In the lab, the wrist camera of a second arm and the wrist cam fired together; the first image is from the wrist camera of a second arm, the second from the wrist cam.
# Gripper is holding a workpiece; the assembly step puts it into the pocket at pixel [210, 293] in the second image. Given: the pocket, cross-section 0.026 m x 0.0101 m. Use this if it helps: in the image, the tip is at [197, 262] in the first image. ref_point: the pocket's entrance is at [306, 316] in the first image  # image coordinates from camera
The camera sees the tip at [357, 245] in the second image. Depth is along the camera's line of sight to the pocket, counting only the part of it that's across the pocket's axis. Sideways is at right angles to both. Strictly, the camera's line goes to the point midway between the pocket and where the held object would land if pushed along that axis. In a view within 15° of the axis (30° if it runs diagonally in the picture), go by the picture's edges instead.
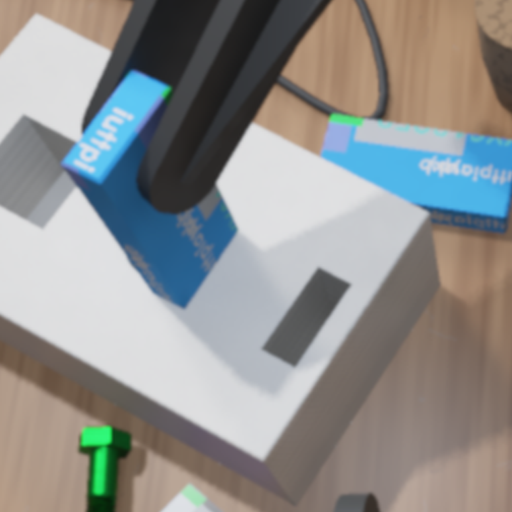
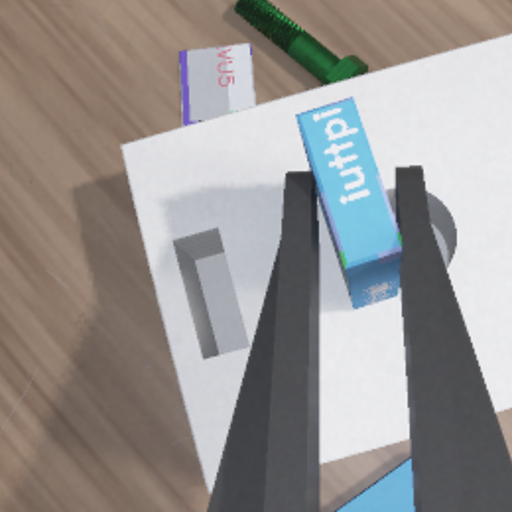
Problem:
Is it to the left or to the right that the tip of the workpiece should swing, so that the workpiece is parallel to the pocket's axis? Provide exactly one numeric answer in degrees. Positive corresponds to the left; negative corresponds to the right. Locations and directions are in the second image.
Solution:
0
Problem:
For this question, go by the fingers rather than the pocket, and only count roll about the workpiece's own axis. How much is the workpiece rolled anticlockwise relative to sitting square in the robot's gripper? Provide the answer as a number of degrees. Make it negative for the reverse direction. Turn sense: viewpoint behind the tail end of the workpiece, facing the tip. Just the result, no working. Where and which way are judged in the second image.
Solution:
15
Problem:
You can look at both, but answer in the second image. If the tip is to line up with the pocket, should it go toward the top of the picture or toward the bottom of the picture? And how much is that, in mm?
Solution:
9.7 mm down
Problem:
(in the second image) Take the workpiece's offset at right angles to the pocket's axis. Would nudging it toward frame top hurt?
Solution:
Yes
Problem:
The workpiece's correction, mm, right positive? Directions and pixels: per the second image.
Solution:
-30.4 mm
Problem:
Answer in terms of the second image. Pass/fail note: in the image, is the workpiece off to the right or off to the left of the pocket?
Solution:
Off to the right
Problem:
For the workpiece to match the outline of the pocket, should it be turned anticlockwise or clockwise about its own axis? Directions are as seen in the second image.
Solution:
Clockwise
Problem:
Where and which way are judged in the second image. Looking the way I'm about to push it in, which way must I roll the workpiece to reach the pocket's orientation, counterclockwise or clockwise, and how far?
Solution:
Clockwise, 2°.
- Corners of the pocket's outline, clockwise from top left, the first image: [318, 266], [352, 284], [295, 368], [260, 349]
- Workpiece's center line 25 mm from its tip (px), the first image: [165, 209]
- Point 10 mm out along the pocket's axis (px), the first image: [298, 297]
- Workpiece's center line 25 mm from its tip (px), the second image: [354, 221]
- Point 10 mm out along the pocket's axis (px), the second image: [202, 286]
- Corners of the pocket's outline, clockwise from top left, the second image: [172, 240], [218, 227], [250, 346], [203, 359]
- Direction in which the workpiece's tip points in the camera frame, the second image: [0.06, 0.24, 0.97]
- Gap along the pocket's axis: 0.1 mm
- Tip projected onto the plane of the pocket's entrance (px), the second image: [357, 245]
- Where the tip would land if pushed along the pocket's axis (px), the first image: [197, 263]
